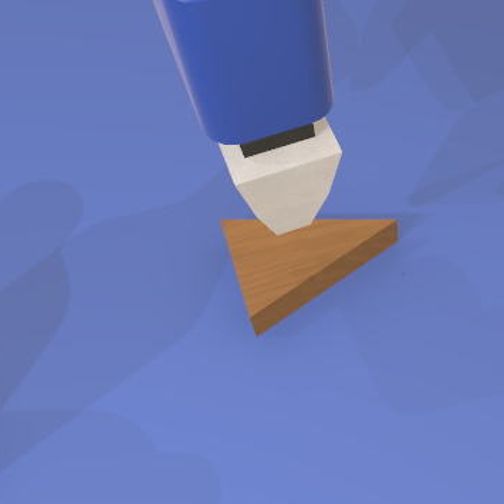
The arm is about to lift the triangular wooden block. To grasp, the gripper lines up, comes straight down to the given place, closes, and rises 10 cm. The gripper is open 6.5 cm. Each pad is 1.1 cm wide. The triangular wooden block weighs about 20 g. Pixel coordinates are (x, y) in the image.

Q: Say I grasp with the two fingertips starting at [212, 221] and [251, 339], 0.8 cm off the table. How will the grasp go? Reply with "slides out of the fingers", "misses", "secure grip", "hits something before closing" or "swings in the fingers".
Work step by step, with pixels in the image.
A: Way in: clear.
The fingers overlap it by 0.9 cm from their tips.
Width at the pads: 5.2 cm
Once gripped, the pads press on it head-on.
Weight: about 20 g
Center of mass: [292, 261], 2.4 cm horizontally from the middle of where it's gripped
The pads can hold that.
Answer: secure grip
